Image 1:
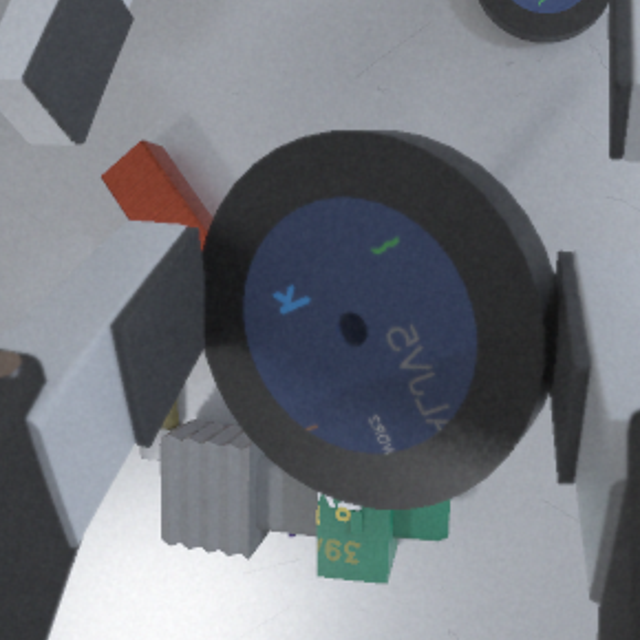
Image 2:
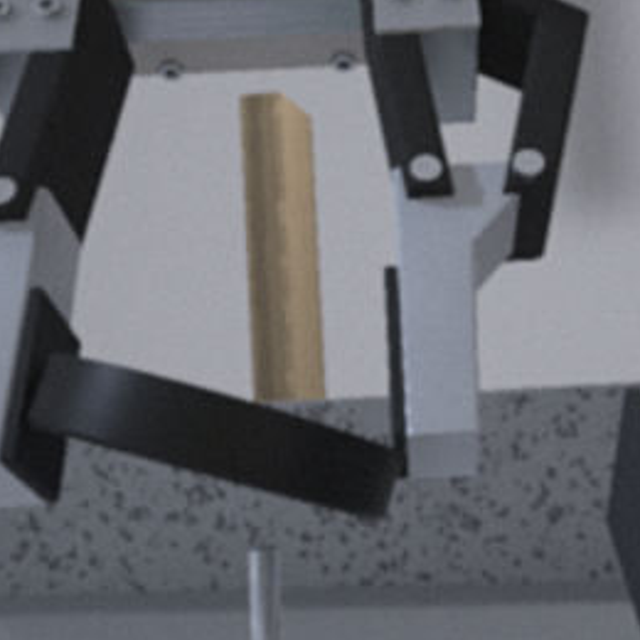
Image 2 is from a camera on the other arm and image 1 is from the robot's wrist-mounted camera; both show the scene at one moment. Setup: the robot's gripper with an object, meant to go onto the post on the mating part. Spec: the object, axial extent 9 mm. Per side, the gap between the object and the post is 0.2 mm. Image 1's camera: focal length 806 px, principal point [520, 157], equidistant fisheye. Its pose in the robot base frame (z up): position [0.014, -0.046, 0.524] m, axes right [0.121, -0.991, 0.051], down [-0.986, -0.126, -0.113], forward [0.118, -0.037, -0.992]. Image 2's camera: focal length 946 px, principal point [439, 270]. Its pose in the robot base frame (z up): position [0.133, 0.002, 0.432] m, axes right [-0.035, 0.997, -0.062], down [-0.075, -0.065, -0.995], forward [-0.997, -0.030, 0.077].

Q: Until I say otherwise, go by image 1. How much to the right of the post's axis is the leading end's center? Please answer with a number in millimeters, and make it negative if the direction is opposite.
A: +7
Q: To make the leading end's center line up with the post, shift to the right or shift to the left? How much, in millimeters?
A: left, 7 mm
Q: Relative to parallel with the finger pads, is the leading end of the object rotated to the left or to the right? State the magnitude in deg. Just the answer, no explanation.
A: right, 19°
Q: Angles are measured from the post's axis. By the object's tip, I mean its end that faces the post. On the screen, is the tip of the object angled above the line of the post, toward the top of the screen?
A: Yes
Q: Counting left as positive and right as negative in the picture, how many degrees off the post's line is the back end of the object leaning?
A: 19°
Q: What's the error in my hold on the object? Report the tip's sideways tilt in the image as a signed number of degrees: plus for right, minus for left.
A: 19°
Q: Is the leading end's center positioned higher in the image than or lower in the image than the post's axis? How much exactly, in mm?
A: lower, 1 mm
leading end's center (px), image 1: [384, 313]
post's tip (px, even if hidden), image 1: [346, 299]
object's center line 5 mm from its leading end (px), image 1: [367, 322]
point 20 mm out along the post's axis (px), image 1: [320, 308]
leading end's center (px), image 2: [210, 475]
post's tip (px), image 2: [263, 548]
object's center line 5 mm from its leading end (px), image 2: [222, 438]
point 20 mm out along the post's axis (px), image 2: [256, 398]
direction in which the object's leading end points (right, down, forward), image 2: [-0.26, 0.93, -0.25]
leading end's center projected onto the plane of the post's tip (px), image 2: [213, 550]
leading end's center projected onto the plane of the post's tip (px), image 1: [392, 308]
